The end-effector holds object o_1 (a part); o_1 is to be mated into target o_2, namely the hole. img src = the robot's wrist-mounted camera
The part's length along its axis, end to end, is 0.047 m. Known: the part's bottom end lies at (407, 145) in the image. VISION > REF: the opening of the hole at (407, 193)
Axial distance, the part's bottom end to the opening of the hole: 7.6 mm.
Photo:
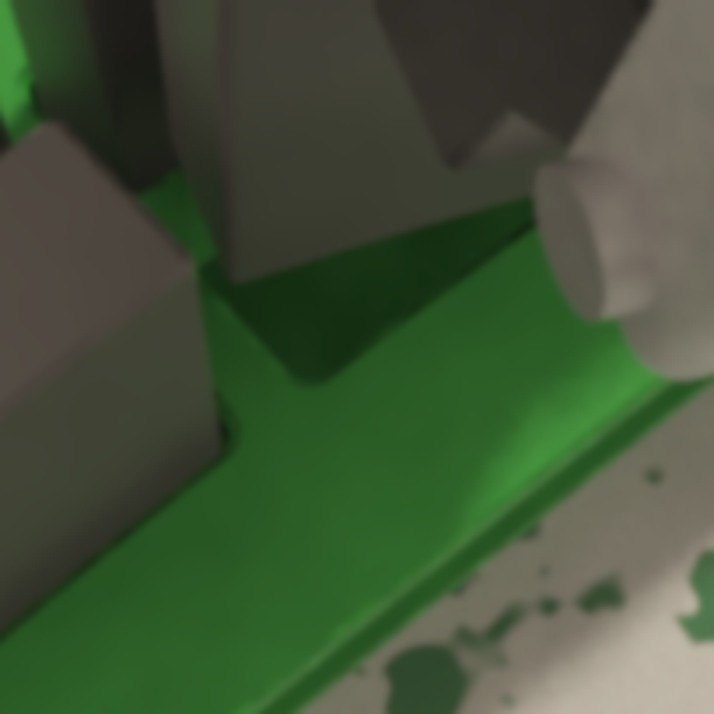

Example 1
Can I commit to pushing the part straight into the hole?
No. Swing the part's rear end 2° left and 2° to the far side, pivoting on its tip. Twist it 20° counterclockwise, as seen from its rear end. Then push it straight in.
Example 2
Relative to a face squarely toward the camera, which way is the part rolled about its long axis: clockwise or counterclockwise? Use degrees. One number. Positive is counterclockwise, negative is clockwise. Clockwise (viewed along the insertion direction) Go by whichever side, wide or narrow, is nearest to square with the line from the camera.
32
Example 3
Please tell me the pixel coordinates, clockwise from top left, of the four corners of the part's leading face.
(178, 138), (567, 29), (630, 163), (234, 279)
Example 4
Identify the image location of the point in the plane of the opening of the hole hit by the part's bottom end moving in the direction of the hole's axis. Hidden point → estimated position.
(400, 196)
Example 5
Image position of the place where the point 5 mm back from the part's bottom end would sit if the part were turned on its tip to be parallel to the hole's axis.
(412, 108)
